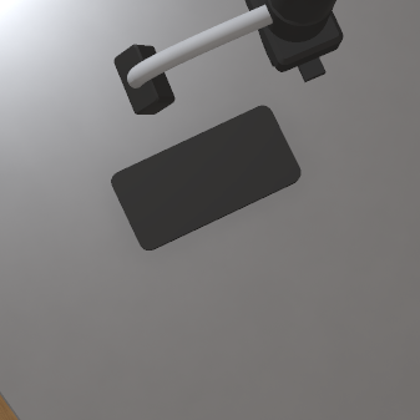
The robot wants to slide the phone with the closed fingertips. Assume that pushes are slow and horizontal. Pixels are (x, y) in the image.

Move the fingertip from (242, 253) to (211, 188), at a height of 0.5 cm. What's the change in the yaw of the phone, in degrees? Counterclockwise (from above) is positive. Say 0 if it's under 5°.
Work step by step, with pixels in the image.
In the image, it goes mostly up.
The center of mass is at (206, 177).
The push's line passes through the center of mass.
Pushing up, through the center of mass, slides it with almost no turn.
Answer: 0
